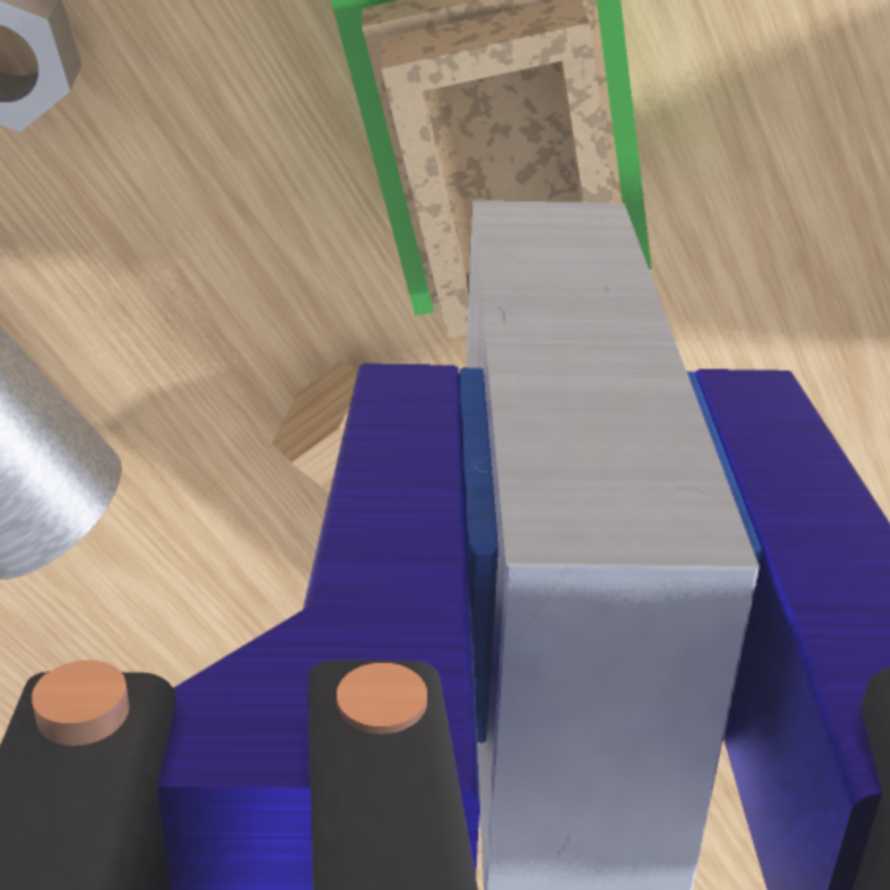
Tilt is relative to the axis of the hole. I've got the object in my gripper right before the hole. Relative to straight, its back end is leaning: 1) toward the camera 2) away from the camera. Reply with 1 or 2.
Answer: 1
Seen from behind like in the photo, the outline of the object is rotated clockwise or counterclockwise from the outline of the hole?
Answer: clockwise
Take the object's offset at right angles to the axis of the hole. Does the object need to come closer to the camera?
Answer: No.
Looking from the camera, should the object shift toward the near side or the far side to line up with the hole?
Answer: Far side
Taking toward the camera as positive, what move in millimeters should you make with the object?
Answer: -5.0 mm
